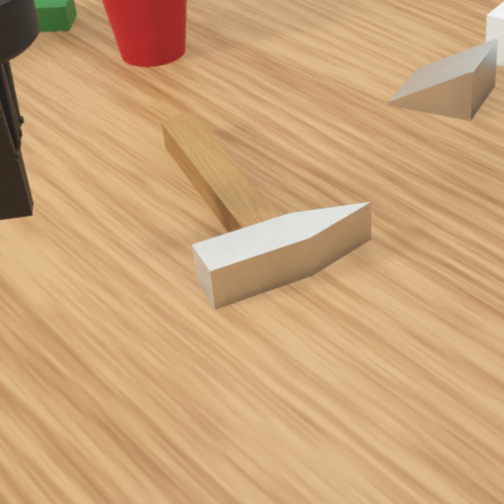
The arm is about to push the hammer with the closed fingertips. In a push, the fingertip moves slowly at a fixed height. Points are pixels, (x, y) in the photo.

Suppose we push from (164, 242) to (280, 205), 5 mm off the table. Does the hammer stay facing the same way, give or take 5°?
No.
